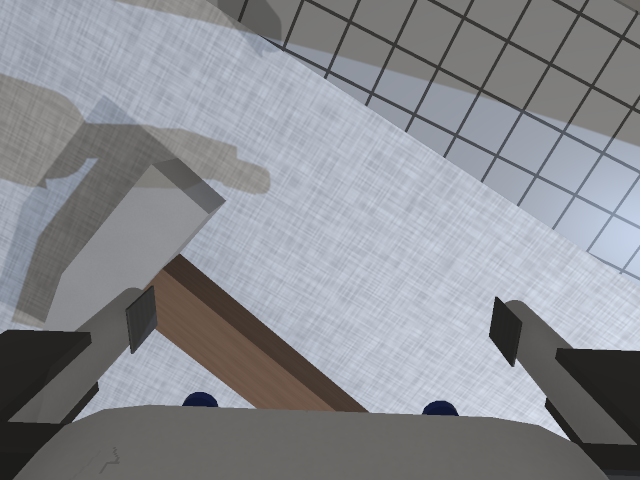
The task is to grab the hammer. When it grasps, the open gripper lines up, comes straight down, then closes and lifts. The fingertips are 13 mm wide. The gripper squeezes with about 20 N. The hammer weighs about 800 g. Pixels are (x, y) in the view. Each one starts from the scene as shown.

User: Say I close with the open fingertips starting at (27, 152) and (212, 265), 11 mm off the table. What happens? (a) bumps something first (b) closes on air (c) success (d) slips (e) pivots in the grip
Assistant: c

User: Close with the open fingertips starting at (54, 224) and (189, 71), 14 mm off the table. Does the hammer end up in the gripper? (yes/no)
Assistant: no

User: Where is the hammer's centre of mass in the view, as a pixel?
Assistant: (142, 265)
